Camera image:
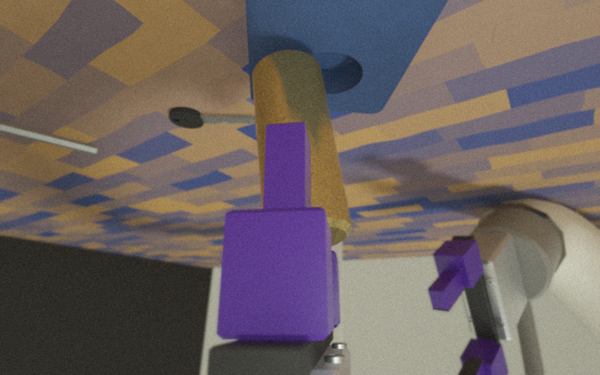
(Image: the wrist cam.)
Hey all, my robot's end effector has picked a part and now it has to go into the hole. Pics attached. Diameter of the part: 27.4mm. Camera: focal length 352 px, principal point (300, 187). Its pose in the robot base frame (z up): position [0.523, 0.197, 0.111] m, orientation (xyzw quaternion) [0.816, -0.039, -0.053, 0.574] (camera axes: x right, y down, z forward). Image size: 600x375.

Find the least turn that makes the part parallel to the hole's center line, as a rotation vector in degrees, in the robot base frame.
[6, -10, 0]

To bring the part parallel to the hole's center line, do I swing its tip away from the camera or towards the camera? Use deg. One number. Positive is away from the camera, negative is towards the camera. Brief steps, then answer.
If it were straight, the part would be seen about 53° from end-on
It's seen about 45° from end-on
Its back end leans 53 - 45 = 8° towards the camera, so its tip points away from the camera
So: -8

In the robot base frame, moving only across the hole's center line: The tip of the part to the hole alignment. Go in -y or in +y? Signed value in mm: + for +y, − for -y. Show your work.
Move right ≈ 17.7 mm, along [0.99, -0.13, 0.00]
Move away from the camera ≈ 8.1 mm, along [-0.13, -0.99, 0.00]
y: 17.7 × -0.13 + 8.1 × -0.99 = -10.3 mm
So: -10.3

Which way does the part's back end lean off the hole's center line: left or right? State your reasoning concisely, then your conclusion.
Tip at (286, 73)
20 mm back along its center line: (292, 113)
If it were straight, that would be at (283, 118)
The difference has a component of 8.4 px right
At about 2.67 px/mm, that's 8.4 / 2.67 = 3.1 mm
Its back end leans asin(3.1 / 20) = 9° that way, so its tip points left
So: Right

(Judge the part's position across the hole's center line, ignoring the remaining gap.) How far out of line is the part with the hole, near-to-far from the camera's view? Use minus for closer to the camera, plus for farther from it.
-8.1 mm

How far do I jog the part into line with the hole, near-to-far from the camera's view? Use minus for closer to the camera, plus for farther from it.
+8.1 mm

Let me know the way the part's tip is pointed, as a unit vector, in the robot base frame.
[-0.17, -0.11, -0.98]
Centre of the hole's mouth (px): (329, 75)
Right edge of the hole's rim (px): (362, 76)
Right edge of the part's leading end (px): (315, 71)
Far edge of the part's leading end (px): (287, 94)
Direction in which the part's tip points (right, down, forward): [-0.12, -0.88, 0.45]
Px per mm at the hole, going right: 2.4
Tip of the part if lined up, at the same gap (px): (329, 87)
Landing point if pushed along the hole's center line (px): (287, 60)
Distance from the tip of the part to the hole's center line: 19.5 mm
